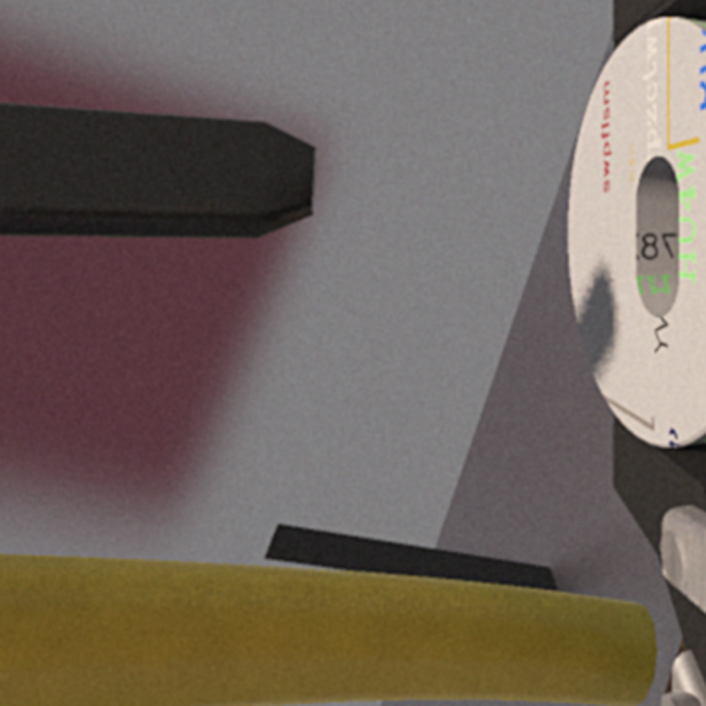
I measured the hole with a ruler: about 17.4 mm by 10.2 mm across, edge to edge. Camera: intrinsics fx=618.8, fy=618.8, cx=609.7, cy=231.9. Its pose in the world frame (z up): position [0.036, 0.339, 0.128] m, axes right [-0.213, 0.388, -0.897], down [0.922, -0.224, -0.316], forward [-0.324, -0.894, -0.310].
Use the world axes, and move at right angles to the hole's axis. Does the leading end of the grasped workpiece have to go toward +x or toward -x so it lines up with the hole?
+x
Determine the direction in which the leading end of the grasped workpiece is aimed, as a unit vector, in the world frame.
[-0.30, 0.03, -0.95]
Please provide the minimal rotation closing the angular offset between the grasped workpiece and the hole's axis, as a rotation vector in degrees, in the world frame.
[-2, 1, 1]
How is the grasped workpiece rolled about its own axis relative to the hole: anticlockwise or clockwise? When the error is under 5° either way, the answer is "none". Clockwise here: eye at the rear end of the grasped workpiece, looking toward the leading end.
anticlockwise
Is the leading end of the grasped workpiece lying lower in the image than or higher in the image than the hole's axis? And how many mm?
higher, 4.9 mm
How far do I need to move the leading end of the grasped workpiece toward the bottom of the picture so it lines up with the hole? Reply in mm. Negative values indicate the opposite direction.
4.9
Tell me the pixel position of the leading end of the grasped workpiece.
[314, 180]
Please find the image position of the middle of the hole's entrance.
[656, 236]
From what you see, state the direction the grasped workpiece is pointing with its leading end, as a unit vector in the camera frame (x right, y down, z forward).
[0.93, 0.01, 0.37]
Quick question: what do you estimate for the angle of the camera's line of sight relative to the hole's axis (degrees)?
62.3°
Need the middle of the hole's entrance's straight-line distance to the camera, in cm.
6.7 cm
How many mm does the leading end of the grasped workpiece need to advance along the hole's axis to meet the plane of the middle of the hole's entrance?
33.3 mm
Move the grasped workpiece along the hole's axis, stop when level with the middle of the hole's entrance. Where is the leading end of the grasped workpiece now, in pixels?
[655, 190]
